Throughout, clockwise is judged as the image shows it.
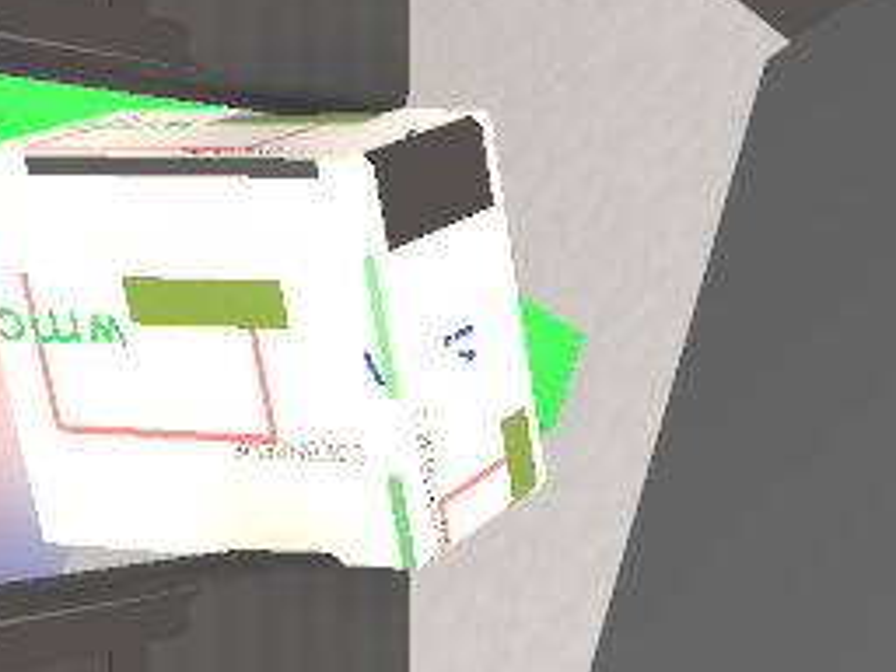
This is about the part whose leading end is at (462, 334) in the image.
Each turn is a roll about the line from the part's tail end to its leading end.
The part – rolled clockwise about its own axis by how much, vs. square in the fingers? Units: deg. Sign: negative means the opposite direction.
-18
